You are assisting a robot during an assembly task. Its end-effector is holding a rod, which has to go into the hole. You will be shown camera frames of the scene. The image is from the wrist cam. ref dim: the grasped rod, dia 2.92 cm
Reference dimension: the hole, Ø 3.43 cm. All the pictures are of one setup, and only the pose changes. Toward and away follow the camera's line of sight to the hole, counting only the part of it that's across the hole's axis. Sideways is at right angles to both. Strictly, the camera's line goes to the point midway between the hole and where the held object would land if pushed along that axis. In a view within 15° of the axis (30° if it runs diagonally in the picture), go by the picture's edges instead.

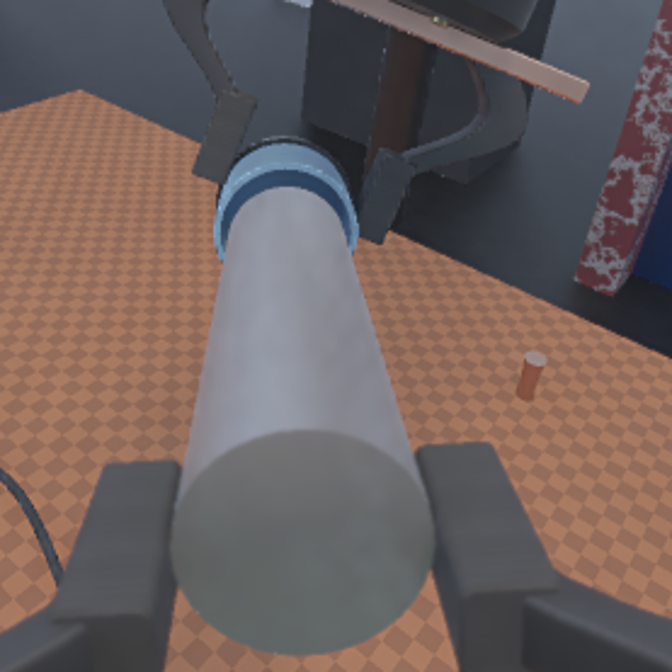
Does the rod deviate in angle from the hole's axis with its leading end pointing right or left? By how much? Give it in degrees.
0°

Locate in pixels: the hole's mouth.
[285, 233]

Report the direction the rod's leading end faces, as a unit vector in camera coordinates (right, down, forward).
[-0.03, -0.25, 0.97]

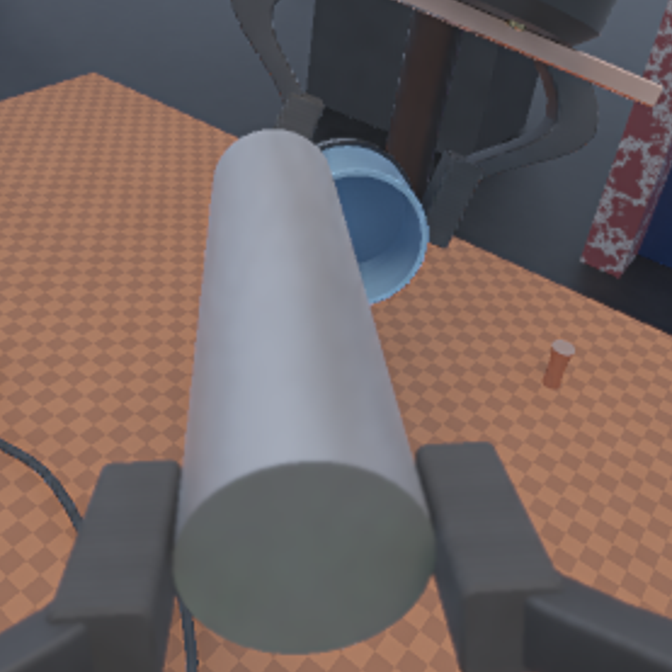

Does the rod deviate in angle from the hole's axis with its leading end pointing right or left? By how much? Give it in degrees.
0°

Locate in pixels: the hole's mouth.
[355, 239]

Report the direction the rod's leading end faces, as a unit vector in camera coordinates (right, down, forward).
[-0.06, -0.40, 0.92]

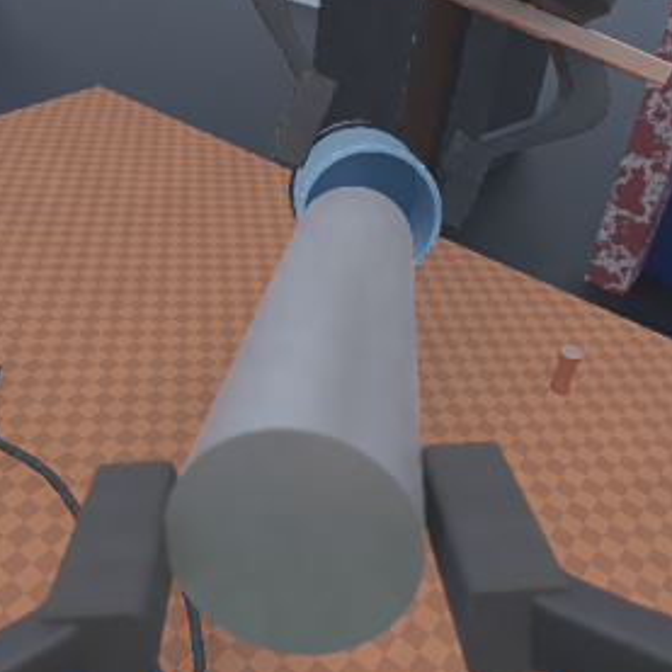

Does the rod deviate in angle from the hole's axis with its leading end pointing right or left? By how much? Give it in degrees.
9° right

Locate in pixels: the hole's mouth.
[369, 216]

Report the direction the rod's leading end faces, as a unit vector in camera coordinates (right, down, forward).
[0.13, -0.25, 0.96]

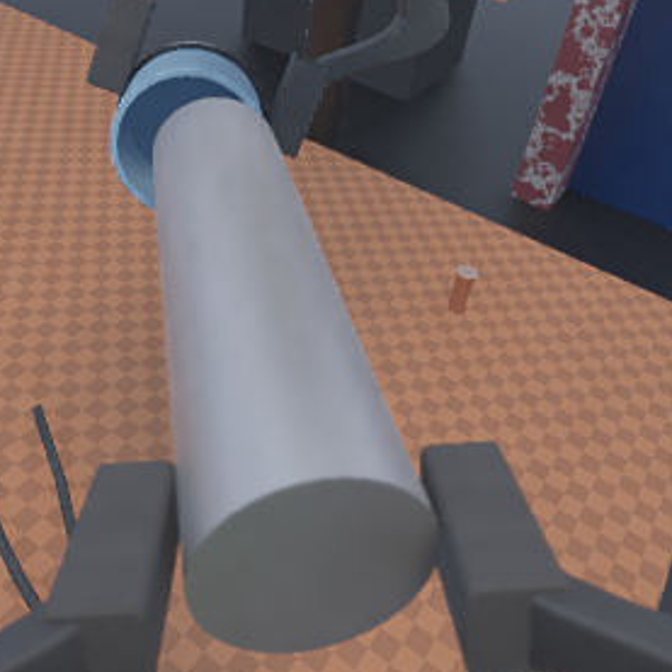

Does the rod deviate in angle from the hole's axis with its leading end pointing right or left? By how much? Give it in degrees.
6° left

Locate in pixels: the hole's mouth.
[189, 146]

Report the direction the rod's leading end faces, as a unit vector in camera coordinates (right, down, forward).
[-0.19, -0.47, 0.86]

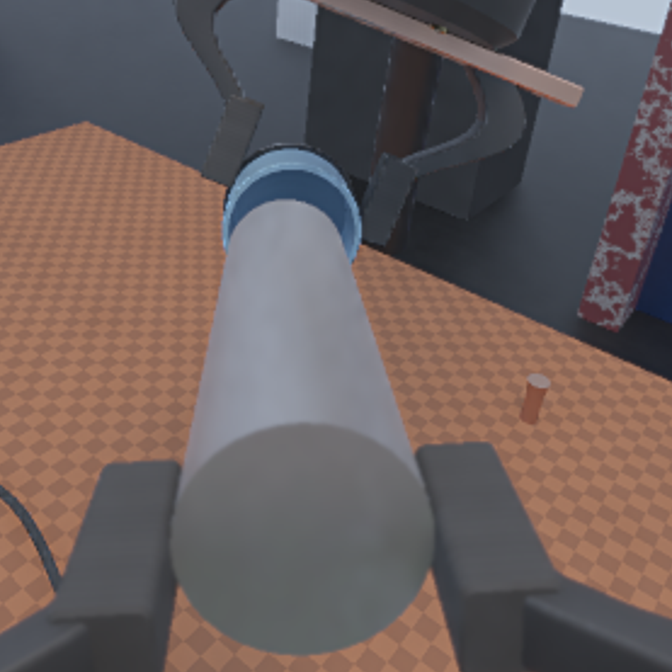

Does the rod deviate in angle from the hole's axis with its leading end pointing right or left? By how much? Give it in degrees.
0°

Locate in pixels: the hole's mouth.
[291, 232]

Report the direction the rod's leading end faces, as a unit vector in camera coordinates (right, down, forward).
[-0.03, -0.22, 0.98]

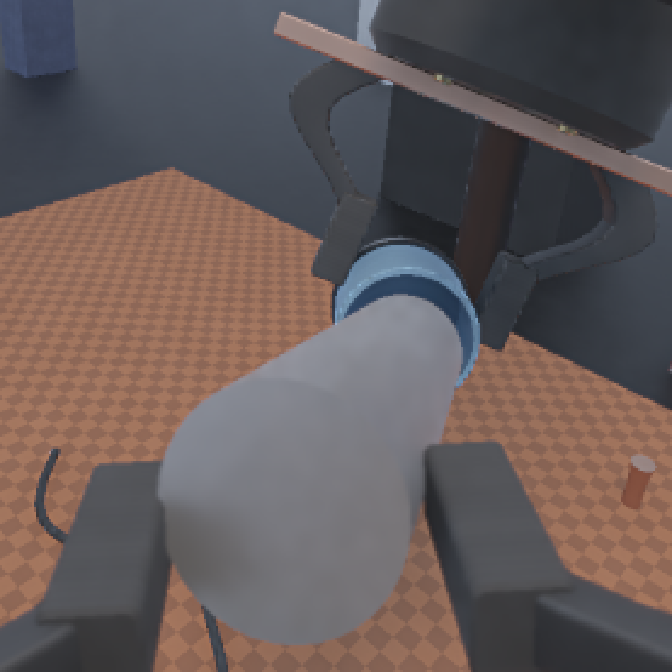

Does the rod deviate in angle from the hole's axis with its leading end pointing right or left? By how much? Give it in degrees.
8° right

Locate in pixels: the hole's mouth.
[406, 338]

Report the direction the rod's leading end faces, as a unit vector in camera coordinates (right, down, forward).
[0.26, 0.03, 0.97]

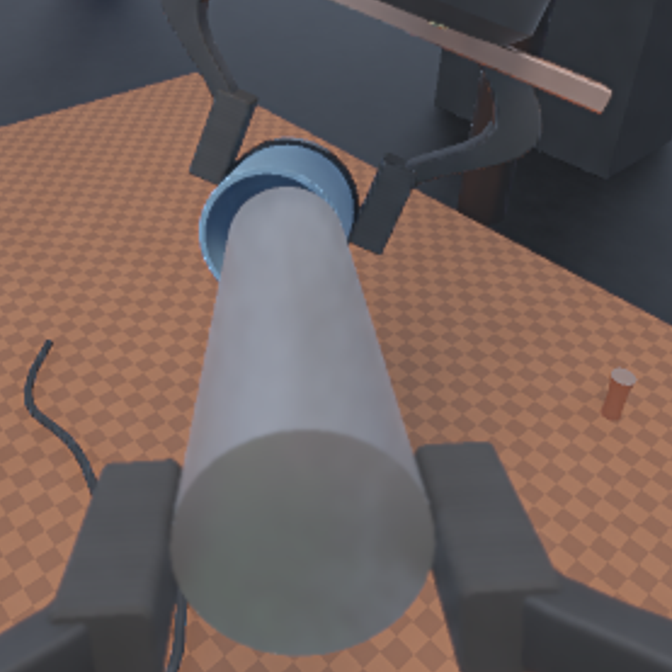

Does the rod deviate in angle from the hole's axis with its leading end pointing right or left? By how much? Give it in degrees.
9° left

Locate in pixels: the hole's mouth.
[270, 239]

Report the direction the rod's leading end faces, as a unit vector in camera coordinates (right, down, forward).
[-0.03, -0.25, 0.97]

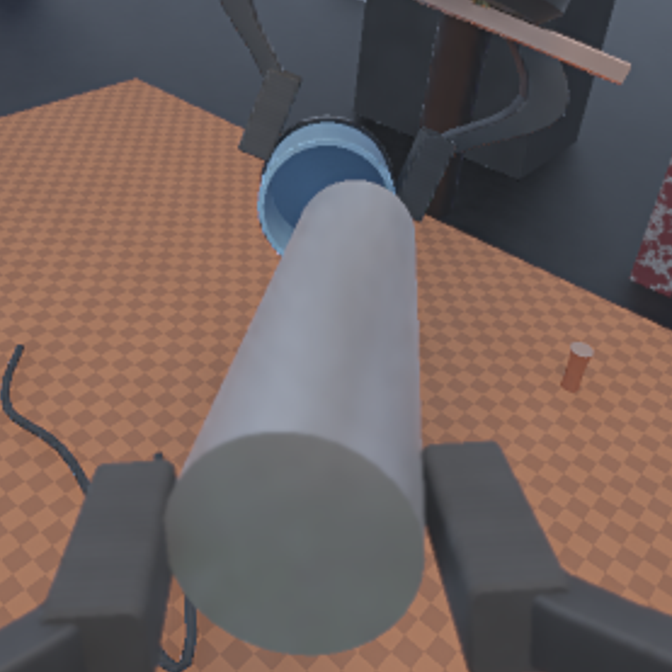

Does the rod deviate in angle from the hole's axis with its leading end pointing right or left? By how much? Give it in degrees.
6° right

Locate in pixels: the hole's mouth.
[326, 207]

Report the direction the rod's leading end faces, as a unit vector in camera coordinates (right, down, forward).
[0.14, -0.27, 0.95]
